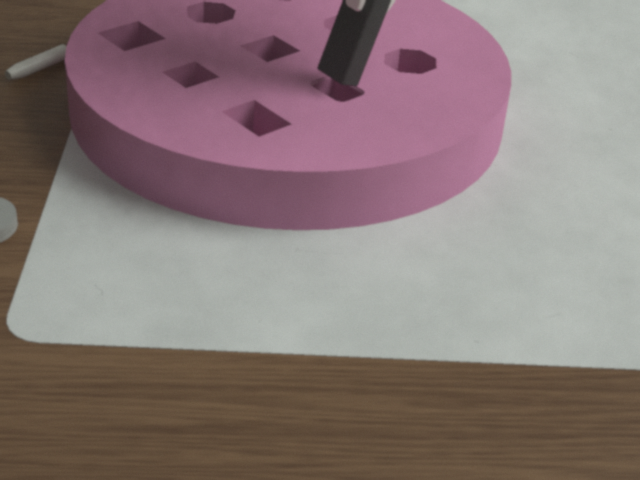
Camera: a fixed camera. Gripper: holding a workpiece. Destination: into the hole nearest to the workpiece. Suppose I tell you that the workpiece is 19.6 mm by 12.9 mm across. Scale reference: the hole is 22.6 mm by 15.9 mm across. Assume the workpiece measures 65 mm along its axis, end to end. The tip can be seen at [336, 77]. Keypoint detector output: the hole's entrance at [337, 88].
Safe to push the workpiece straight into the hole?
Not yet. Tilt the workpiece's tail end 16° left and 14° closer to the camera, pivoting on its tip. Shift the workpiece 1.3 mm closer to the camera. Then slide it straight in.
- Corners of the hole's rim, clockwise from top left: [310, 83], [334, 74], [365, 92], [340, 101]
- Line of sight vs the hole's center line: 62°
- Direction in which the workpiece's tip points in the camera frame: [-0.35, 0.86, 0.36]
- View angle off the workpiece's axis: 77°
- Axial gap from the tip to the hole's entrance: 4.8 mm
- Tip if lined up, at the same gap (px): [338, 79]
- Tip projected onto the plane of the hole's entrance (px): [336, 86]
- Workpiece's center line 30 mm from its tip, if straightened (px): [341, 20]
